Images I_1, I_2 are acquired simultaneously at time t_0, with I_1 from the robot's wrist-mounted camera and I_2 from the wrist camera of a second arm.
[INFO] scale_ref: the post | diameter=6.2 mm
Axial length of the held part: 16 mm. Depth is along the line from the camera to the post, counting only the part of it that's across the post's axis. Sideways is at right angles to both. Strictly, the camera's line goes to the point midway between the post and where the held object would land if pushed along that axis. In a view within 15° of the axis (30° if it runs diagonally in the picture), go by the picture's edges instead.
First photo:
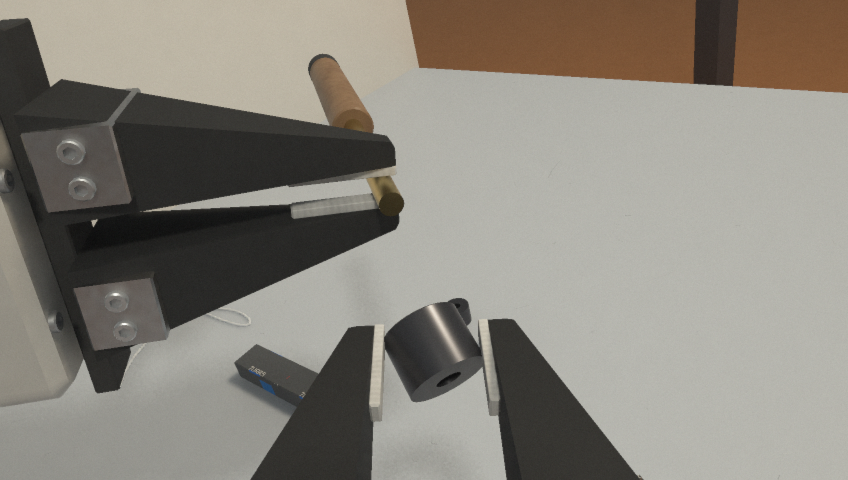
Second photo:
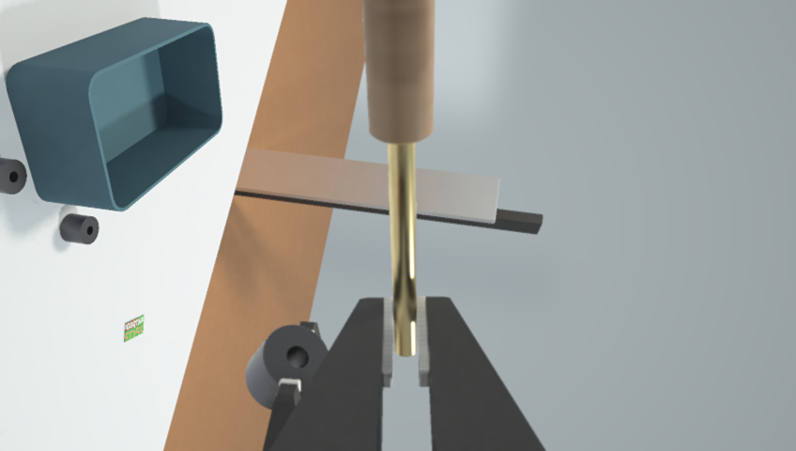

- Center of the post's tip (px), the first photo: [391, 204]
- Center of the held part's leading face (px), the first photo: [419, 325]
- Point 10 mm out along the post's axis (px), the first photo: [400, 221]
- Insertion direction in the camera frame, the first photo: [-0.24, -0.43, 0.87]
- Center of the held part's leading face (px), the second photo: [297, 356]
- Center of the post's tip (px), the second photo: [405, 348]
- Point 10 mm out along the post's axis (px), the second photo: [406, 373]
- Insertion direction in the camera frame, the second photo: [-0.02, -0.83, -0.56]
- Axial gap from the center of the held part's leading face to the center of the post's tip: 7 mm
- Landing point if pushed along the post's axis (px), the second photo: [295, 340]
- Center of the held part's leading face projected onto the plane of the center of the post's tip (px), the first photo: [413, 311]
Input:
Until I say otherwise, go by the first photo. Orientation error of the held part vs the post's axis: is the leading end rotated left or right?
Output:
Left
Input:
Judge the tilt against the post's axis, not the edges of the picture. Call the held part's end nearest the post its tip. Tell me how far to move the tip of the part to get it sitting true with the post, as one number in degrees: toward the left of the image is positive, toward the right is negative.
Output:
-4.5°
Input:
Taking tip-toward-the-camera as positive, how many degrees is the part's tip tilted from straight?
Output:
34.0 degrees
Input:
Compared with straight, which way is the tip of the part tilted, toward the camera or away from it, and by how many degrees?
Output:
Toward the camera, 34.0°
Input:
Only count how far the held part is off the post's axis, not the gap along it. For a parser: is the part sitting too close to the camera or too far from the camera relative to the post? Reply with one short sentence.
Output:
It is too far from the camera.
